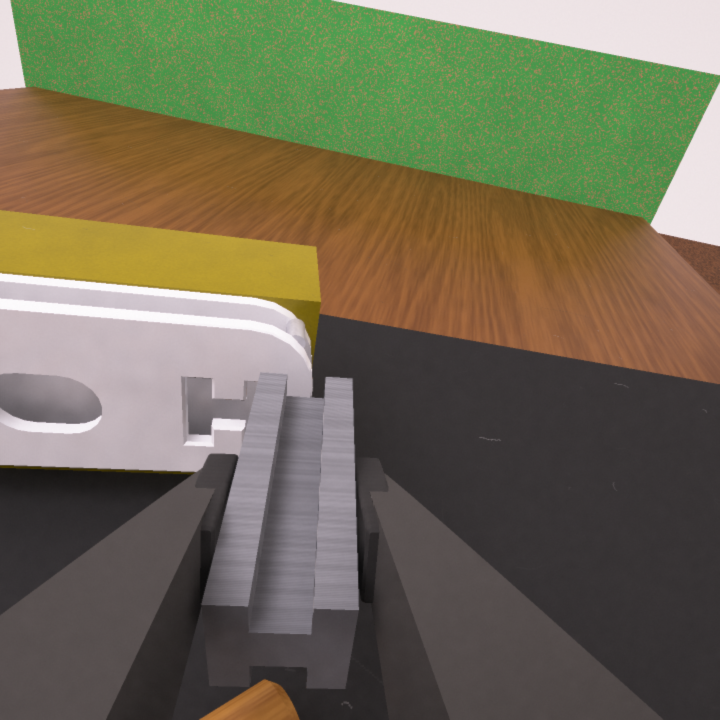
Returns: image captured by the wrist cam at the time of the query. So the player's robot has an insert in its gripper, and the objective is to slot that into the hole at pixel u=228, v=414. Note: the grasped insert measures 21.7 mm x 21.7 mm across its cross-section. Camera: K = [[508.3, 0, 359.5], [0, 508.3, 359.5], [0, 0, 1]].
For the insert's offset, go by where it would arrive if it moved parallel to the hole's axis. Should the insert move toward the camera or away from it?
away

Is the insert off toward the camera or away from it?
toward

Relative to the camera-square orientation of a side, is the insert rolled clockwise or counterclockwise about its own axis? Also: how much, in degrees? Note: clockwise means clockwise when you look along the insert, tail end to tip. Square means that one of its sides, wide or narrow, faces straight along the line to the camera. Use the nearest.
2° counterclockwise

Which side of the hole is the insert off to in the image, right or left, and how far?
Right, 19.1 mm

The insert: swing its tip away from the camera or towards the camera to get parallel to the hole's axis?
towards

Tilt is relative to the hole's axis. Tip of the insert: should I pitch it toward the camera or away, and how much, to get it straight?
Toward, 2°

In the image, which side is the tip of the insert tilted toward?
Right

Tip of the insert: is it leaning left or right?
Right.

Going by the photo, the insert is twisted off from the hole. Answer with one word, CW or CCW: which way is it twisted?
CCW

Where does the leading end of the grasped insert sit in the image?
[304, 411]

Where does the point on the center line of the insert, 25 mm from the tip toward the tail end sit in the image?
[296, 486]

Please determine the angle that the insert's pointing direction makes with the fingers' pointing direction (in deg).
20

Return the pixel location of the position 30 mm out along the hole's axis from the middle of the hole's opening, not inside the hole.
[213, 504]

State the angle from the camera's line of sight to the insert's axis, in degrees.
38

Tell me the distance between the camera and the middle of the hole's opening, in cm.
14.0 cm

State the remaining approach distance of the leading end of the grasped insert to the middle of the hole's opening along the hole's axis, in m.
0.0089 m

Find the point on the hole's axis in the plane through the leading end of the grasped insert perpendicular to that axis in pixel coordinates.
[224, 438]

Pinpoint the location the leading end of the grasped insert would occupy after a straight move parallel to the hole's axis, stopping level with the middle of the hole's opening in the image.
[304, 389]

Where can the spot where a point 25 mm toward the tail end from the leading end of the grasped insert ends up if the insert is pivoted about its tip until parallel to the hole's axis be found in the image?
[306, 489]

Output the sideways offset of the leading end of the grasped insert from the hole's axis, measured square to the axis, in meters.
0.0215
